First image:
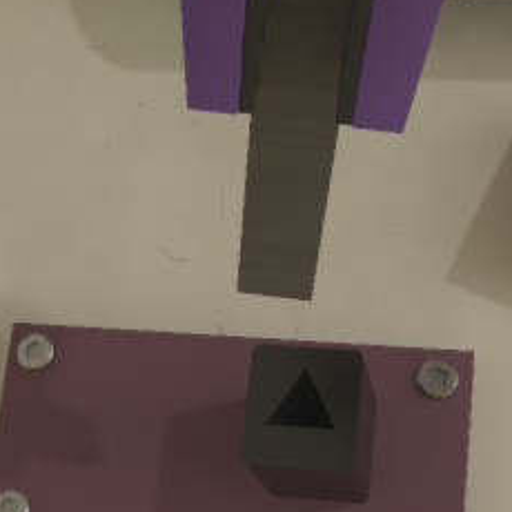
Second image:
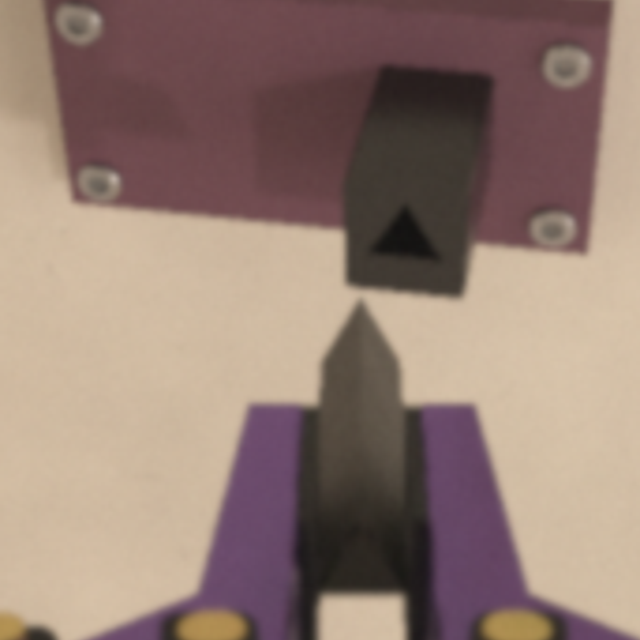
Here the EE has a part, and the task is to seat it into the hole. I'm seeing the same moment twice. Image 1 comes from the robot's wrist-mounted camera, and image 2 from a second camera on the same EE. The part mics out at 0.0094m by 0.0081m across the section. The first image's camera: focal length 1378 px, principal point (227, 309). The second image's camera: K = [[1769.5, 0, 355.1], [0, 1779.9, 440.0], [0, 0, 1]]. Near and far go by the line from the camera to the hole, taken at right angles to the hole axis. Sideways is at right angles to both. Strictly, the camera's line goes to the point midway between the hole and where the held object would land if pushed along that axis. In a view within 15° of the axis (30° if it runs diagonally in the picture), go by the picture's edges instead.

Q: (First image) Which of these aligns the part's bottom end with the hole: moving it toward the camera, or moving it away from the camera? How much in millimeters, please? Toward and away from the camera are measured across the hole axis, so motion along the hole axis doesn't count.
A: toward, 7.8 mm
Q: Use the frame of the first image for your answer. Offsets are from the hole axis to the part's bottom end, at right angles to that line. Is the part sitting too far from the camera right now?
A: Yes
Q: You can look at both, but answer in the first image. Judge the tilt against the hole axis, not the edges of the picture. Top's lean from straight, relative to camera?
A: 11° away from the camera.
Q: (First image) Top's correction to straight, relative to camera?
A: 11° toward the camera.
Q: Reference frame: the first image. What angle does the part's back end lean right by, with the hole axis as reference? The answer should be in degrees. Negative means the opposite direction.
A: 18
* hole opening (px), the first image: (302, 406)
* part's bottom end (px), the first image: (275, 281)
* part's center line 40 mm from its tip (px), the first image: (302, 54)
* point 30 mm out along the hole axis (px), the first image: (272, 352)
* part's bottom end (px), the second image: (360, 338)
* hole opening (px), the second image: (405, 239)
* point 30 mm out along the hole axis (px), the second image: (365, 390)
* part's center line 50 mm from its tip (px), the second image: (362, 550)
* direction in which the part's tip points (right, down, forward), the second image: [0.00, -0.43, 0.90]
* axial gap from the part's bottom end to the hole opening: 31.2 mm
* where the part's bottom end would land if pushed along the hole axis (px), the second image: (403, 183)
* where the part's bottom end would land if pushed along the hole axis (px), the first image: (305, 347)
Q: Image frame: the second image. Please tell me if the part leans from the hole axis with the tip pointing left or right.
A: left
